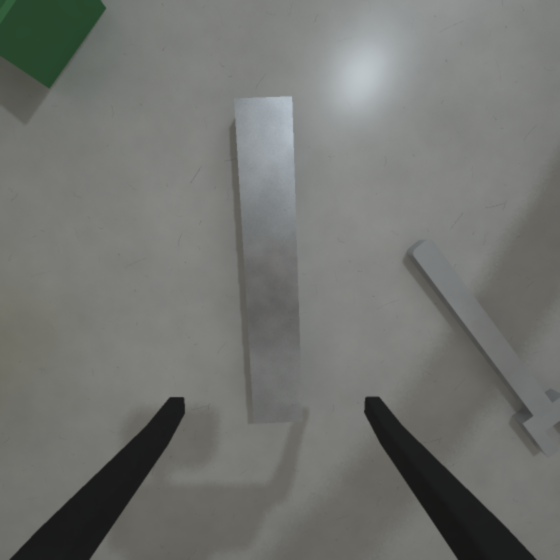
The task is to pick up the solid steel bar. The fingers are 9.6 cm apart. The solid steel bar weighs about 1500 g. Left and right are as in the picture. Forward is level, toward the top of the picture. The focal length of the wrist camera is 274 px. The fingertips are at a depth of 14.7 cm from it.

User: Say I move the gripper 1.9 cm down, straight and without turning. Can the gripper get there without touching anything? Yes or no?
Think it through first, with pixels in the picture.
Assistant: Path of the gripper's tip: [275, 405] to [275, 386]
Height above the table: 8.6 cm to 6.7 cm
Nothing is in the way.
Answer: Yes

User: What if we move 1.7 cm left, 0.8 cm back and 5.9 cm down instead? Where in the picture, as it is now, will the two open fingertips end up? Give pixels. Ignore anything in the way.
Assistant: [188, 369] and [316, 369]

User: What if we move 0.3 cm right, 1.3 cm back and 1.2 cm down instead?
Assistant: [198, 413] and [362, 413]
